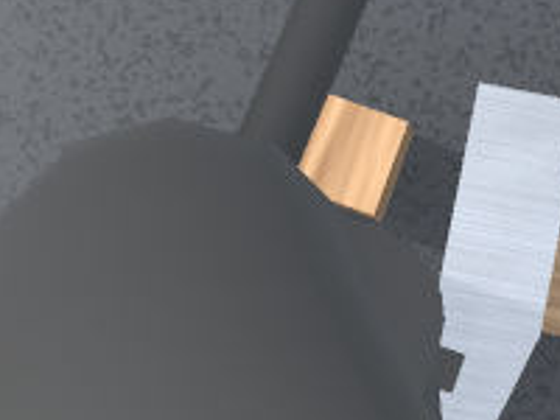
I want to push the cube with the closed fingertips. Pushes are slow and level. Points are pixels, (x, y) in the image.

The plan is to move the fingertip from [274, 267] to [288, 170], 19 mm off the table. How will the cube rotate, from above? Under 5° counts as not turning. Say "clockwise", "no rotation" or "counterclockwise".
clockwise
